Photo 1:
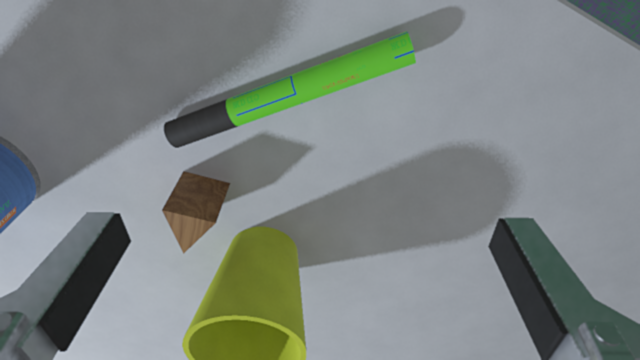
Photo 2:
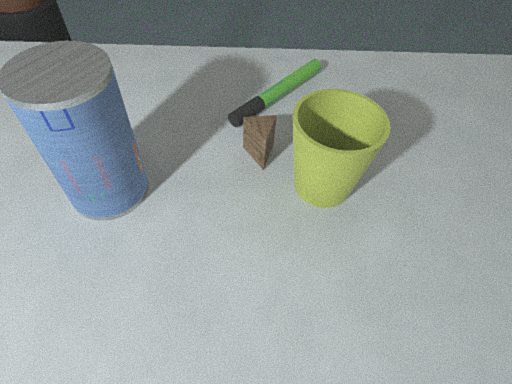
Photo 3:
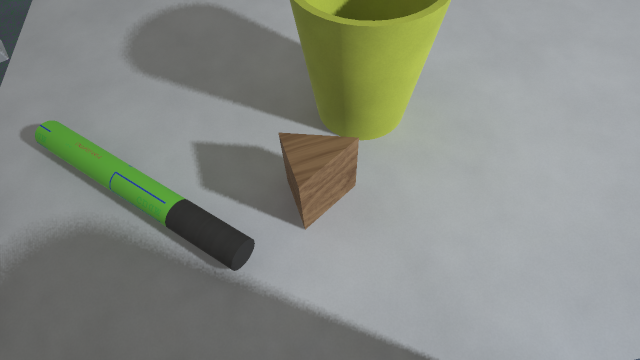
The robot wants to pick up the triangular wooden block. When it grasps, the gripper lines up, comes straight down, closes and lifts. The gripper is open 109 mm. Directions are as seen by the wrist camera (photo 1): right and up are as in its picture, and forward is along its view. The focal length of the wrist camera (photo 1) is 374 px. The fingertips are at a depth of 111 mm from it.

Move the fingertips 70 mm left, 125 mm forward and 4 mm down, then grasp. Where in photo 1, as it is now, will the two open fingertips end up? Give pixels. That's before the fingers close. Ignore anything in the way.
(117, 209) and (289, 211)

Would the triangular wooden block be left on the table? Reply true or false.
false
